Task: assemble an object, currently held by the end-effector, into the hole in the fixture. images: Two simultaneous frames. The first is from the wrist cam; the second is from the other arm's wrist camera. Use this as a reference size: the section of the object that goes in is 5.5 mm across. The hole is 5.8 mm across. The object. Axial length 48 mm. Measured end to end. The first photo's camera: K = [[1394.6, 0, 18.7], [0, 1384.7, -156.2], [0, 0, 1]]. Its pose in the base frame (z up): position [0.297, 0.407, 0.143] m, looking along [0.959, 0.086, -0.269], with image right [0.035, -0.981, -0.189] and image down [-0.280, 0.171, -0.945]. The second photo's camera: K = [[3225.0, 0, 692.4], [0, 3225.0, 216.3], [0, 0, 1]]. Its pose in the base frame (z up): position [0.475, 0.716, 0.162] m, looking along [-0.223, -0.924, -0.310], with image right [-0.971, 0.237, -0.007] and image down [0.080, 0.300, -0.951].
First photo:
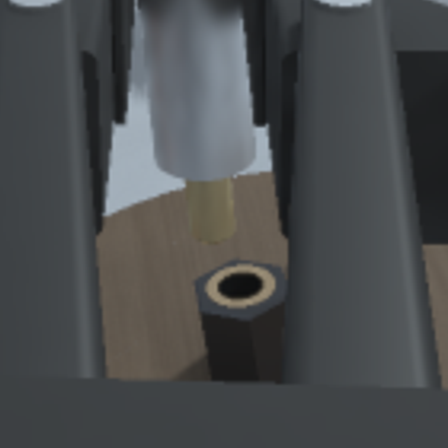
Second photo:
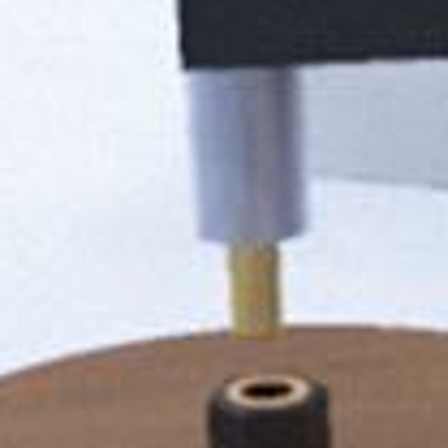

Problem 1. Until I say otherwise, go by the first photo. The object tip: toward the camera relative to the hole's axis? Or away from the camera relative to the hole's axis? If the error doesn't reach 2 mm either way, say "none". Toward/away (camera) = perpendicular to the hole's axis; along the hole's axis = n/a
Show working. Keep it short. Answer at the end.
The first photo: leading end at [212, 235], hole at [240, 285]
The second photo: leading end at [258, 335], hole at [267, 390]
Let g be the gap along the axis, d the offset away from the first photo's camera, and s the offset to the right in the first photo
s ≈ -2.3 mm
In the first photo it looks 6.2 mm out along the axis: 0.82 g + 0.57 d = 6.2
In the second photo it looks -0.6 mm across the axis (right is positive): -1.0 d - 0.09 s = -0.6
Solving: g = 7.0 mm, d = 0.8 mm
=> none
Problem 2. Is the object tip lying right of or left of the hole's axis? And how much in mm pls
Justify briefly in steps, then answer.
Leading end at [212, 235], hole at [240, 285]
Gap along the axis ≈ 6.9 mm
Pushed straight in, it lands at [221, 284]
Its miss has a component of 18.7 px left
Scale that way ≈ 8.29 px/mm
Offset = 18.7 / 8.29 = 2.3 mm
=> Left, 2.3 mm
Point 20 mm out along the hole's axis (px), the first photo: [215, 140]
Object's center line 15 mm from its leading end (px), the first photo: [202, 124]
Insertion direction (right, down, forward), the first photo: [0.19, 0.94, 0.27]
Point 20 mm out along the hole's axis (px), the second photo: [258, 205]
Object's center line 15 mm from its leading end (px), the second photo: [250, 192]
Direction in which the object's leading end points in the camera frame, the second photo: [0.02, 0.97, 0.25]
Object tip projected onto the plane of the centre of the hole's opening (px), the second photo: [261, 399]
